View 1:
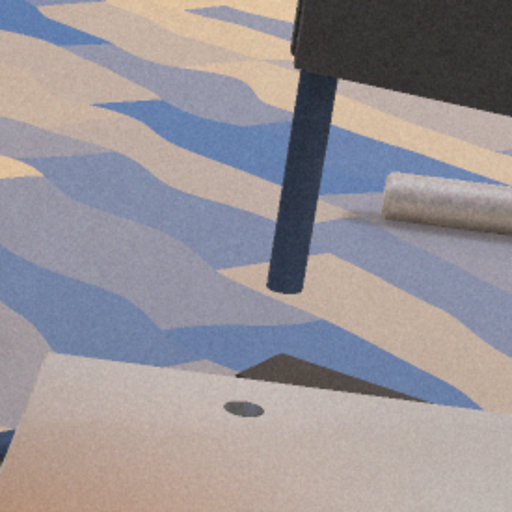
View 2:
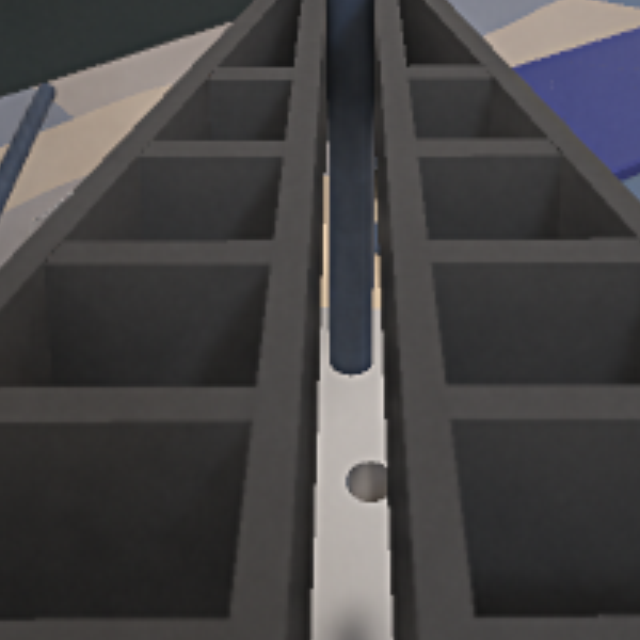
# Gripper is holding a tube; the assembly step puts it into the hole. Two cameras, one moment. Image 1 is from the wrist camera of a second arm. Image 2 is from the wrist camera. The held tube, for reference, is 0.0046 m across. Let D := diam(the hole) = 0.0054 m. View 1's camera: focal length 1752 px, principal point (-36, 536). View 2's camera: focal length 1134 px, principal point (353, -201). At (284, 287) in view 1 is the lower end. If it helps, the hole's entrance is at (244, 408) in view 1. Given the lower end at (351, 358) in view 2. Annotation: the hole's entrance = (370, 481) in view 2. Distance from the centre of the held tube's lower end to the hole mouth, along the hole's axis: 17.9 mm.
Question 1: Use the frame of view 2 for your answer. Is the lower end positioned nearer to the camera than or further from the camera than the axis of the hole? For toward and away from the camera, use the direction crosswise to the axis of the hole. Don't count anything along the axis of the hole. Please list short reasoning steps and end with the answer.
View 2: lower end at (351, 358), hole at (370, 481)
View 1: lower end at (284, 287), hole at (244, 408)
Let g be the gap along the axis, d the offset away from view 2's camera, and s the offset to the right in view 2
s ≈ -2.0 mm
In view 2 it looks 10.8 mm out along the axis: 0.71 g + 0.71 d + 0.01 s = 10.8
In view 1 it looks 2.6 mm across the axis (right is positive): -1.0 d - 0.08 s = 2.6
Solving: g = 17.7 mm, d = -2.4 mm
So: Nearer

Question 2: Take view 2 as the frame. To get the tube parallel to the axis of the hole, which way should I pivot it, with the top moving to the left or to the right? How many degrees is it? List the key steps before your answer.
Lower end at (351, 358)
30 mm back along its center line: (350, 96)
If it were straight, that would be at (350, 96)
The difference has a component of 0.0 px to the right
At about 10.32 px/mm, that's 0.0 / 10.32 = 0.0 mm
Its top leans asin(0.0 / 30) = 0° that way
So: 0°
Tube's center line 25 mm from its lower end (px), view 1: (316, 90)
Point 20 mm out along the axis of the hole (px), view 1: (266, 264)
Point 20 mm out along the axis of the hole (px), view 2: (370, 324)
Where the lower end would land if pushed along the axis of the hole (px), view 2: (351, 500)
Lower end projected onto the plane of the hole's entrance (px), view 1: (263, 417)
